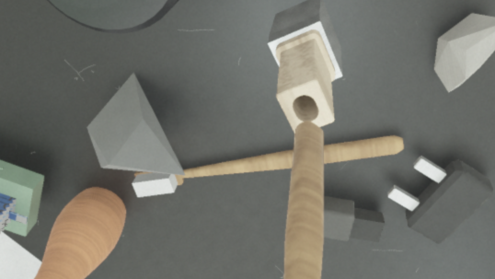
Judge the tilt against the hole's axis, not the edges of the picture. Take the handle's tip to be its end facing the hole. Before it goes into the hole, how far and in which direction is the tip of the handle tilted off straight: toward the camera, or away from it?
4° away from the camera
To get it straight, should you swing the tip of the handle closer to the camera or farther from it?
closer
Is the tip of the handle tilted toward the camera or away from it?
away
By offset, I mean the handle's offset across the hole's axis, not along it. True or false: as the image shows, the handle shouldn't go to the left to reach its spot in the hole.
False
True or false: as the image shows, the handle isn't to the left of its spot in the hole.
True
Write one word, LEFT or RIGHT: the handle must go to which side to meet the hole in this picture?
LEFT
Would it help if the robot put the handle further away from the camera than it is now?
No
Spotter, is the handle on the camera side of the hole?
No
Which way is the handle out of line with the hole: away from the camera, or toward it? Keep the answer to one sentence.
It is out of line away from the camera.
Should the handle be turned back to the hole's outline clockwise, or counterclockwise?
clockwise
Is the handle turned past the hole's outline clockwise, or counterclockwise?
counterclockwise
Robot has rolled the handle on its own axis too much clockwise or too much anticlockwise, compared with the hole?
anticlockwise
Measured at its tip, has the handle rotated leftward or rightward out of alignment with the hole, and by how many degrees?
Rightward, 2°
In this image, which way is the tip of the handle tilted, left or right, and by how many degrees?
Right, 2 degrees
